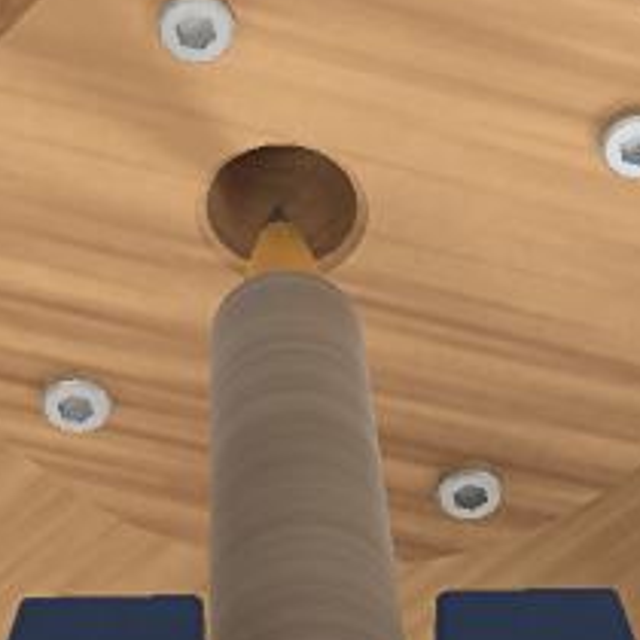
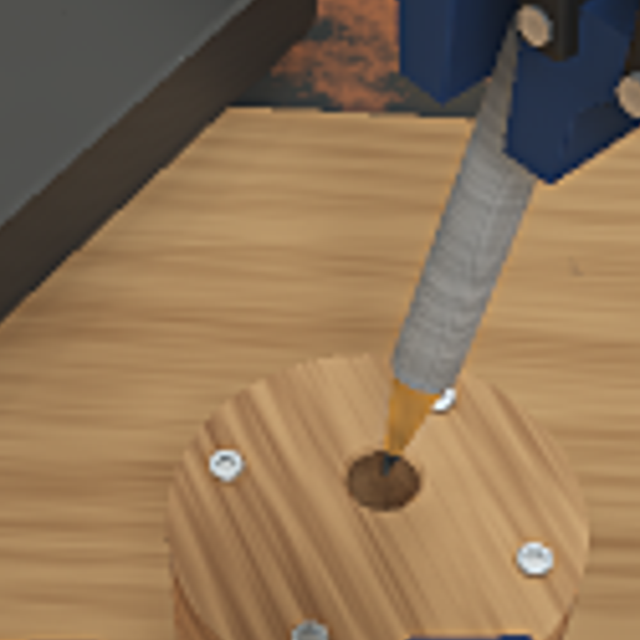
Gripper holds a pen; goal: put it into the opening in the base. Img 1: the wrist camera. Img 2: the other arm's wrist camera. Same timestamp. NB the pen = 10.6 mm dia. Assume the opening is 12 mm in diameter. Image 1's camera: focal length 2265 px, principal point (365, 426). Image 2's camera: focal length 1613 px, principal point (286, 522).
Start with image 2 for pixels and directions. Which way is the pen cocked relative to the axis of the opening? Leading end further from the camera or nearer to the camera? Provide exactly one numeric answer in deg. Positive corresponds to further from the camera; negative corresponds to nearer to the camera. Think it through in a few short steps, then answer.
If it were straight, the pen would be seen about 36° from end-on
It's seen about 46° from end-on
Its tail end leans 46 - 36 = 10° further from the camera, so its leading end points nearer to the camera
Answer: -10

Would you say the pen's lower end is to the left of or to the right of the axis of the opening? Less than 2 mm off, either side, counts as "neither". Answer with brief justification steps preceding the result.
Leading end at (384, 474), opening at (383, 477)
Gap along the axis ≈ 0.3 mm
Pushed straight in, it lands at (383, 475)
Its miss has a component of 0.3 px to the right
Scale that way ≈ 6.19 px/mm
Offset = 0.3 / 6.19 = 0.0 mm
Answer: neither

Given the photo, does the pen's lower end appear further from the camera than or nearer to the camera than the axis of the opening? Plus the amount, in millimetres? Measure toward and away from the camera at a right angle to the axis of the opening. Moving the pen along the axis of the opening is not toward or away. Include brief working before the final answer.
Image 2: leading end at (384, 474), opening at (383, 477)
Image 1: leading end at (277, 211), opening at (281, 213)
Let g be the gap along the axis, d the offset away from image 2's camera, and s the offset to the right in image 2
s ≈ 0.0 mm
In image 2 it looks 0.6 mm out along the axis: 0.59 g + 0.81 d = 0.6
In image 1 it looks -0.1 mm out along the axis: 0.59 g - 0.58 d - 0.57 s = -0.1
Solving: g = 0.3 mm, d = 0.5 mm
Answer: 0.5 mm further

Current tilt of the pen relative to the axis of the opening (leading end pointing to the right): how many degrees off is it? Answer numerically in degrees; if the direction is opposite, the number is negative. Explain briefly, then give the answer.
Leading end at (384, 474)
50 mm back along its center line: (476, 231)
If it were straight, that would be at (405, 257)
The difference has a component of 68.7 px to the right
At about 7.28 px/mm, that's 68.7 / 7.28 = 9.4 mm
Its tail end leans asin(9.4 / 50) = 11° that way, so its leading end points to the left
Answer: -11
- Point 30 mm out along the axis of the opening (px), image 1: (280, 471)
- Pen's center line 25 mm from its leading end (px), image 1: (287, 348)
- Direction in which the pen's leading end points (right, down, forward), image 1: [-0.06, -0.46, 0.89]
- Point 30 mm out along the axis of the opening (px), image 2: (395, 356)
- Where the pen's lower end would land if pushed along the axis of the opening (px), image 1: (277, 209)

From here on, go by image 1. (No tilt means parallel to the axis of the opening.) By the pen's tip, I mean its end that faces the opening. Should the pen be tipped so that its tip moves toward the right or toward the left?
Its tip should move toward the right.
